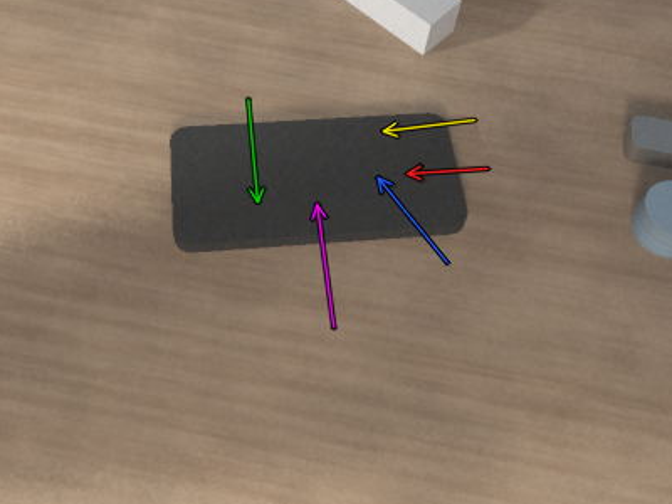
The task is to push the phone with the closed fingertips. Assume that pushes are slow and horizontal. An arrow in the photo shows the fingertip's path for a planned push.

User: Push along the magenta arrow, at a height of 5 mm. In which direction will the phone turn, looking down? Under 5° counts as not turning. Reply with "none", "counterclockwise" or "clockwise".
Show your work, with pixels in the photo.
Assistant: The push goes from (333, 327) to (317, 204).
In the photo, it goes mostly up.
The center of mass is at (316, 179).
The push's line passes through the center of mass.
Pushing up, through the center of mass, slides it with almost no turn.
Answer: none
